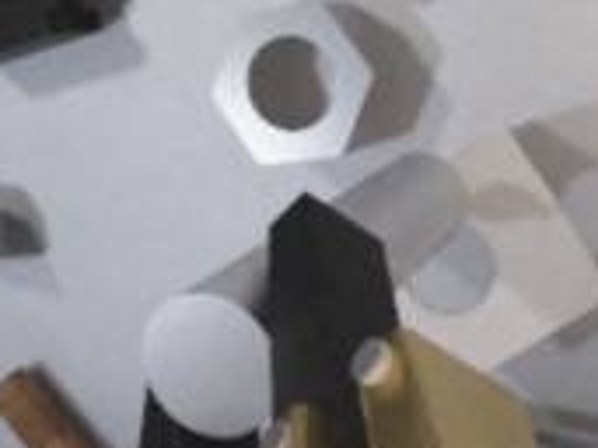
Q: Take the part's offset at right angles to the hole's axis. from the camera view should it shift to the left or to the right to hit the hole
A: to the right
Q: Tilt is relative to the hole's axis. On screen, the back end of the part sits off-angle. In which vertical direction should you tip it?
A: Up
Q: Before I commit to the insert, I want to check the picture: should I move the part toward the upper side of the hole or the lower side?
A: Move it toward the lower side in the picture.
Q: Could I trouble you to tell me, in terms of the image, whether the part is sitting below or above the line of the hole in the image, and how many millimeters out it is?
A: Above, 18.3 mm
